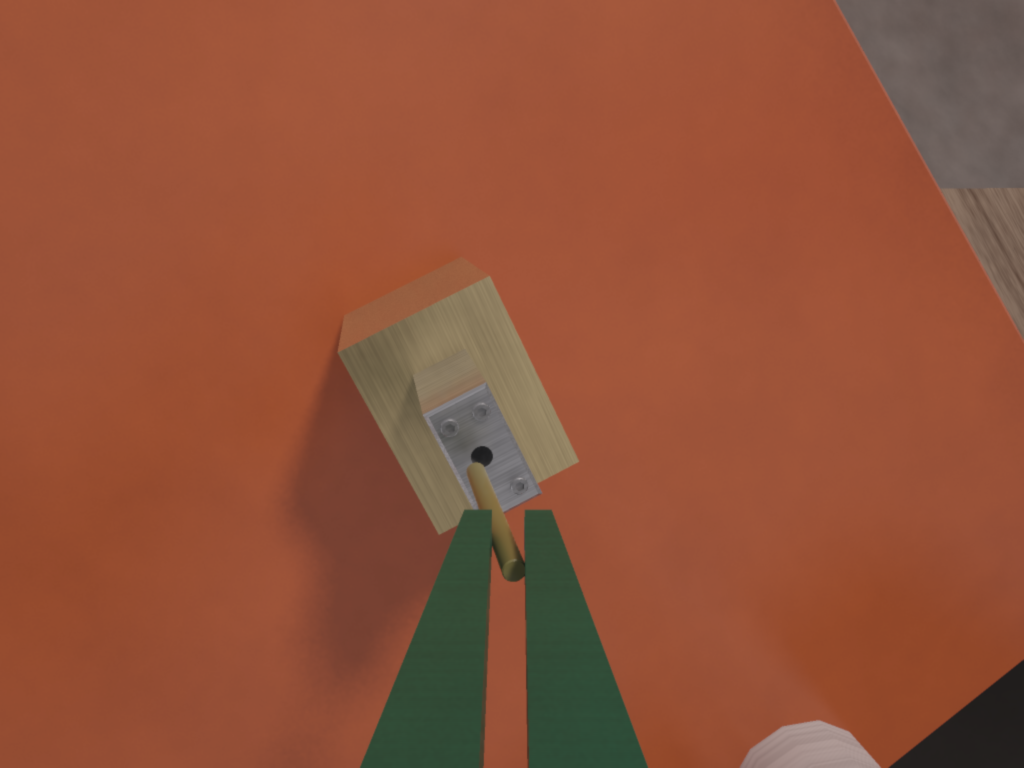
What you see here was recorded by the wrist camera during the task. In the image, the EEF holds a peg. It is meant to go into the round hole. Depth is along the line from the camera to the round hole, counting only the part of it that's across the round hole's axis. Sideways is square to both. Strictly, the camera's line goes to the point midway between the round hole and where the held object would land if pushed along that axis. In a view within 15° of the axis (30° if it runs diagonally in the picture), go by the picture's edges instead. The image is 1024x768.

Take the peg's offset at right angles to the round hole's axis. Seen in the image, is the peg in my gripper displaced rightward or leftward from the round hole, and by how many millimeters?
Leftward, 2.7 mm
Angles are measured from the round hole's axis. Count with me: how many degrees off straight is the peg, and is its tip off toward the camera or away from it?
2 degrees, toward the camera.
